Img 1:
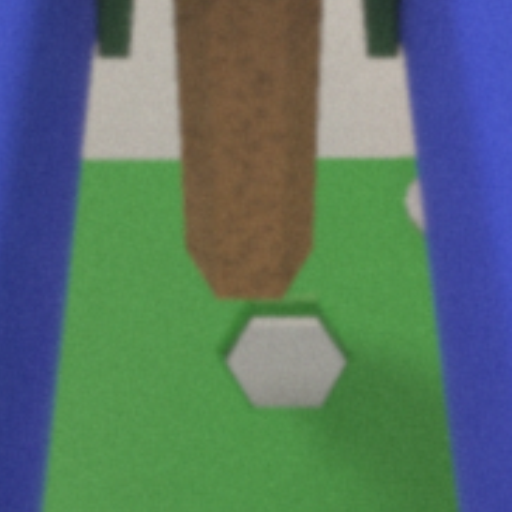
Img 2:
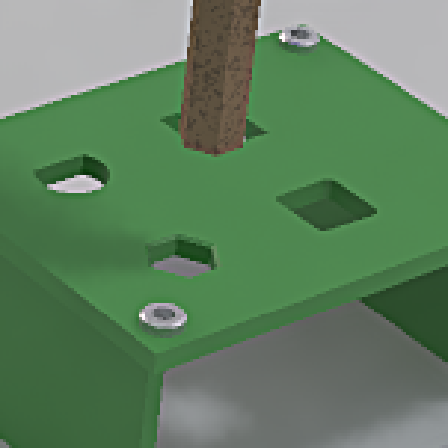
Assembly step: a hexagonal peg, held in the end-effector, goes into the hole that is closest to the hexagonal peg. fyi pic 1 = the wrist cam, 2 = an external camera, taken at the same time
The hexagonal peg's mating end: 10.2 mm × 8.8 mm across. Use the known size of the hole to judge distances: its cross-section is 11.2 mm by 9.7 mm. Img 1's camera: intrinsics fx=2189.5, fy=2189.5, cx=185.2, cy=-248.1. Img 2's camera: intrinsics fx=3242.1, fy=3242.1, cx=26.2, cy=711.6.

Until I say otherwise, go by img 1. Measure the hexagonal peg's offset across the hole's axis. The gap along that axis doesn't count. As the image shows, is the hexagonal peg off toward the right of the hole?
No
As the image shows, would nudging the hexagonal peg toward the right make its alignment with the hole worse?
No
